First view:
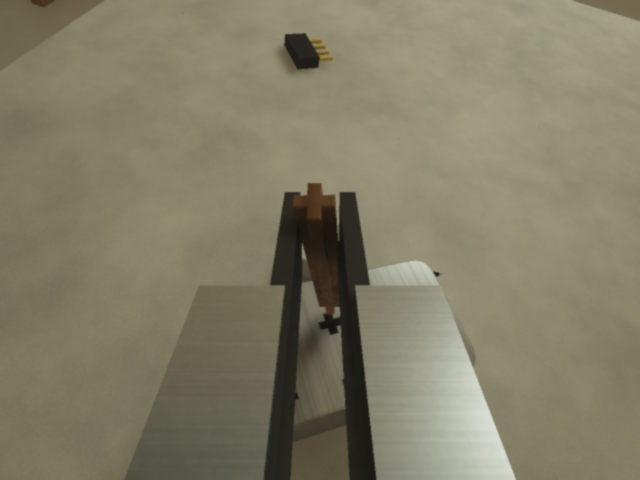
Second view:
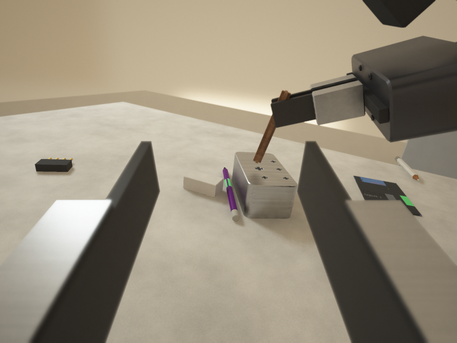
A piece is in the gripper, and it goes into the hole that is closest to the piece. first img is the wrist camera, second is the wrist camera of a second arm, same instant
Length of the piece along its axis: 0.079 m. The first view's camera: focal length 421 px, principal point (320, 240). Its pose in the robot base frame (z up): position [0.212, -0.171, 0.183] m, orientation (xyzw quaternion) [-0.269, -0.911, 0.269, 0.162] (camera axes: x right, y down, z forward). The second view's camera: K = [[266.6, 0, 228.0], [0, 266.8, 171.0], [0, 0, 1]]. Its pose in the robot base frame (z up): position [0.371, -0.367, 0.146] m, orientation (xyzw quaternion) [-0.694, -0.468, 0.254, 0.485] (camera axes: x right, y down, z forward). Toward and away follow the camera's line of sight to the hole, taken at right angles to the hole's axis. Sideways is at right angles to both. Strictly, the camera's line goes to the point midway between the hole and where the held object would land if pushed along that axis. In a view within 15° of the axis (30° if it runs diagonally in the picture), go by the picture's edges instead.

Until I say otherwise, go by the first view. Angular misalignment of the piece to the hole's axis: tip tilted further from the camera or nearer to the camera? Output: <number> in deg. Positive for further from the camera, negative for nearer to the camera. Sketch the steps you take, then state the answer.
Tip at (330, 303)
50 mm back along its center line: (322, 254)
If it were straight, that would be at (361, 220)
The difference has a component of 40.5 px nearer to the camera
At about 2.96 px/mm, that's 40.5 / 2.96 = 13.7 mm
Its top leans asin(13.7 / 50) = 16° that way, so its tip points further from the camera
So: 16
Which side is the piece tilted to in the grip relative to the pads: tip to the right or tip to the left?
Right
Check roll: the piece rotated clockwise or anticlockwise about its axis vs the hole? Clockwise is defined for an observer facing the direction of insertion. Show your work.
Across its tip, its midline runs from (319, 303) to (342, 303)
Matched to the hole, that would run from (319, 306) to (341, 299)
So it's rolled about 18° clockwise
So: Clockwise
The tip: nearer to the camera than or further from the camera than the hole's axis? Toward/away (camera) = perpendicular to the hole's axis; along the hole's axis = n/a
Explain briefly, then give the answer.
The first view: tip at (330, 303), hole at (330, 323)
The second view: tip at (256, 161), hole at (259, 168)
Let g be the gap along the axis, d the offset away from the first view's camera, and s the offset to the right in the first view
s ≈ -2.6 mm
In the first view it looks 6.6 mm out along the axis: 0.44 g + 0.9 d + 0.02 s = 6.6
In the second view it looks 7.5 mm out along the axis: 0.93 g + 0.13 d + 0.35 s = 7.5
Solving: g = 8.6 mm, d = 3.2 mm
So: Further
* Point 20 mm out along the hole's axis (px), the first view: (340, 298)
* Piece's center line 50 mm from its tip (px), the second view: (274, 120)
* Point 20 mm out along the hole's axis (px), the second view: (262, 151)
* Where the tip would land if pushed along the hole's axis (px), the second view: (255, 168)
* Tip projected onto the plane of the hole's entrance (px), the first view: (326, 313)
